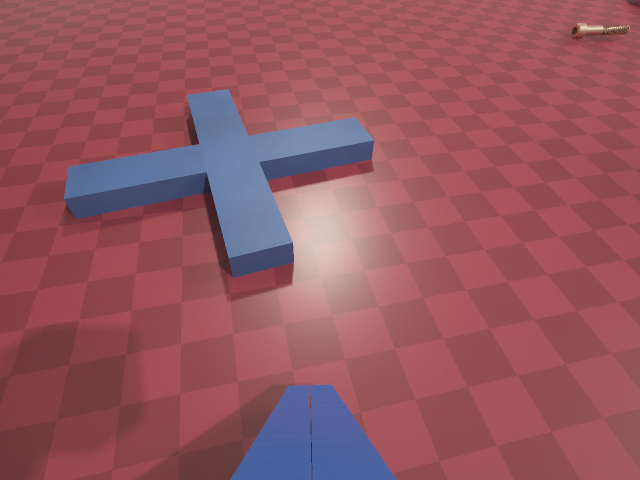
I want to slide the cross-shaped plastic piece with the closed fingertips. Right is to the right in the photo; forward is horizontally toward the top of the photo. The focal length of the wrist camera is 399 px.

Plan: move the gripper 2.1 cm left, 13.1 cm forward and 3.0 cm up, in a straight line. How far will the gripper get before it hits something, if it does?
All the way

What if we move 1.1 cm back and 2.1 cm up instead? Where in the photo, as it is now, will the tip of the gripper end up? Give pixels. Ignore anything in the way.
(309, 408)

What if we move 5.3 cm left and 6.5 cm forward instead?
(188, 245)
